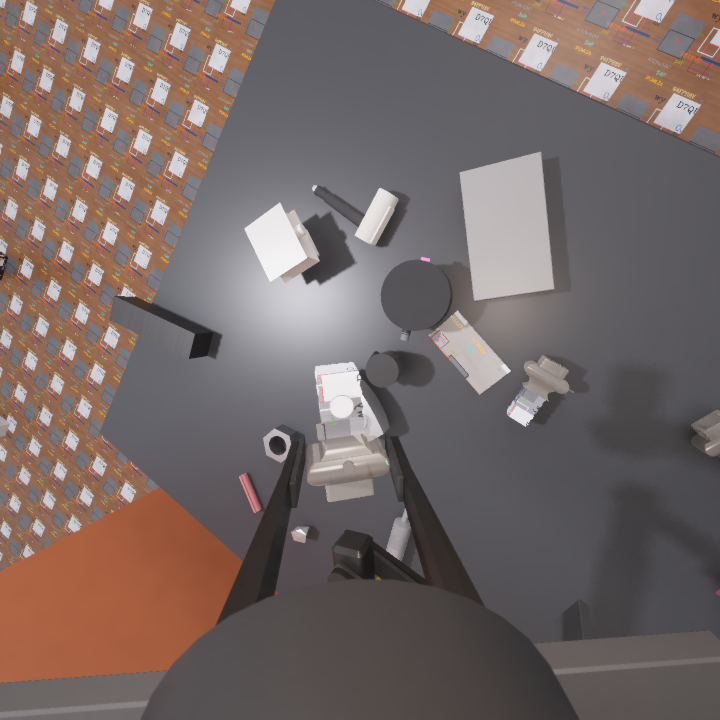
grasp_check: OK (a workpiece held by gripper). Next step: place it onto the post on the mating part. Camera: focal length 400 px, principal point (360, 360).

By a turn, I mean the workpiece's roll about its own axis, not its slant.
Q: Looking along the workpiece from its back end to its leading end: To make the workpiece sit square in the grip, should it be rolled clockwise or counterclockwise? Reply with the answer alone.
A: Clockwise
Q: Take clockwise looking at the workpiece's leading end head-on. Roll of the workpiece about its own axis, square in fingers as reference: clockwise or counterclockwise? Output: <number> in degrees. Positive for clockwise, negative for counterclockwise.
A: +6
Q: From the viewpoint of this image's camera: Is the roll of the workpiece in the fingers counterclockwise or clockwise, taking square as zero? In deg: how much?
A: Counterclockwise, 6°
